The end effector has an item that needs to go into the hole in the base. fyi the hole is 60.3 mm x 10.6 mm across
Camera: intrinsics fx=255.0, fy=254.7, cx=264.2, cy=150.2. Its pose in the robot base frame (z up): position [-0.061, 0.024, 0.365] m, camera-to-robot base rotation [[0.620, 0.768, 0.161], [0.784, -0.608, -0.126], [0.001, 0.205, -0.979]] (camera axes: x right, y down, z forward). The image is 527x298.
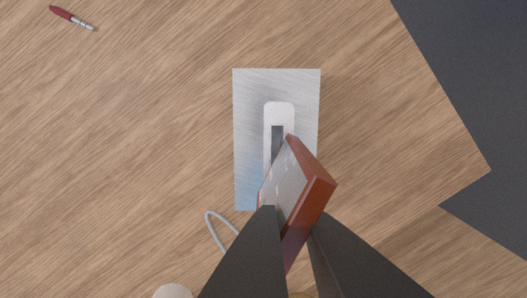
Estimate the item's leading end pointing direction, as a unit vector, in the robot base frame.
[0.00, 0.00, -1.00]

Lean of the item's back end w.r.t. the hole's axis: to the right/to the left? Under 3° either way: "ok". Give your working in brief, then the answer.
Leading end at x=277, y=166
50 mm back along its center line: x=281, y=185
If it were straight, that would be at x=281, y=185
The difference has a component of 0.0 px to the left
At about 1.51 px/mm, that's 0.0 / 1.51 = 0.0 mm
Its back end leans asin(0.0 / 50) = 0° that way
Final answer: ok

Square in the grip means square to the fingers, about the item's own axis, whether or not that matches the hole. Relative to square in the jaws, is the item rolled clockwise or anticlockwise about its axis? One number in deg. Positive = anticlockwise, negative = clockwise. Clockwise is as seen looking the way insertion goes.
-25

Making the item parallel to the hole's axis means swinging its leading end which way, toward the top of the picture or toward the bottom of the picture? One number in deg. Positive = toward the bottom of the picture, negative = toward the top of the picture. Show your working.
Leading end at x=277, y=166
50 mm back along its center line: x=281, y=185
If it were straight, that would be at x=281, y=185
The difference has a component of 0.0 px toward the bottom of the picture
At about 1.43 px/mm, that's 0.0 / 1.43 = 0.0 mm
Its back end leans asin(0.0 / 50) = 0° that way
Final answer: 0

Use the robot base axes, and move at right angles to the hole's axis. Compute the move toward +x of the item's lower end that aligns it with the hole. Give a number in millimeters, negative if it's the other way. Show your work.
Move to the right ≈ -0.1 mm, along [0.62, 0.78, 0.00]
Move toward the bottom of the picture ≈ -3.9 mm, along [0.78, -0.62, 0.00]
x: -0.1 × 0.62 + -3.9 × 0.78 = -3.1 mm
Final answer: -3.1

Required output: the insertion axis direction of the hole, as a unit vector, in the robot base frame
[0.00, 0.00, -1.00]

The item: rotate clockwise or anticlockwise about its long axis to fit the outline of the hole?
Anticlockwise

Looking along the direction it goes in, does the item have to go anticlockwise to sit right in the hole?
Yes

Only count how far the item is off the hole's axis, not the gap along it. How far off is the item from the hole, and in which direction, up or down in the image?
3.9 mm down

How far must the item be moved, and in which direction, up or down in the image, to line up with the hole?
3.9 mm up
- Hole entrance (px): x=276, y=159
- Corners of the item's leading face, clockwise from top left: x=288, y=133, x=297, y=137, x=267, y=196, x=258, y=192
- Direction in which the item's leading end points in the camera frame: [0.00, -0.20, 0.98]
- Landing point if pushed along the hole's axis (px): x=276, y=164
